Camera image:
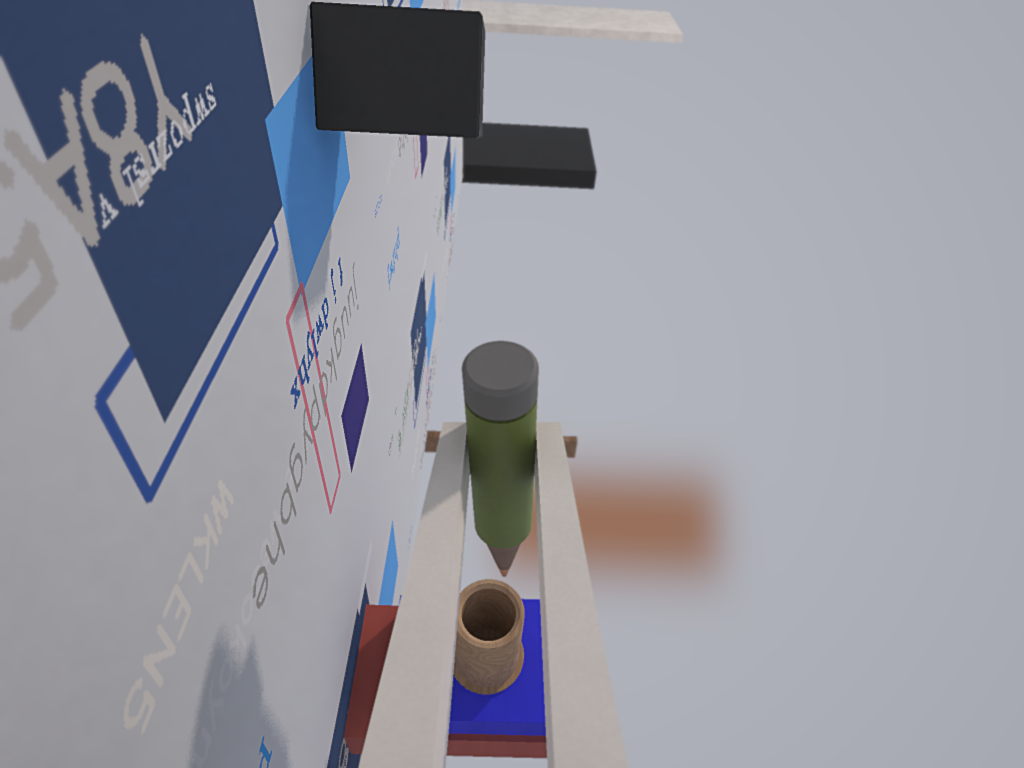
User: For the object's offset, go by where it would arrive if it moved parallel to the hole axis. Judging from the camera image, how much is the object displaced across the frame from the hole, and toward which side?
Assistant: 4.0 mm toward the right

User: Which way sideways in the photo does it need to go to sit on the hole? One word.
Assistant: left

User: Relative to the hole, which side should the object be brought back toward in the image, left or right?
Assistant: Left

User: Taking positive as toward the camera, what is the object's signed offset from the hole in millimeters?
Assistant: -1.2 mm

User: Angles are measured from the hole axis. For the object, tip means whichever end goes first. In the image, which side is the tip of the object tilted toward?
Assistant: Right
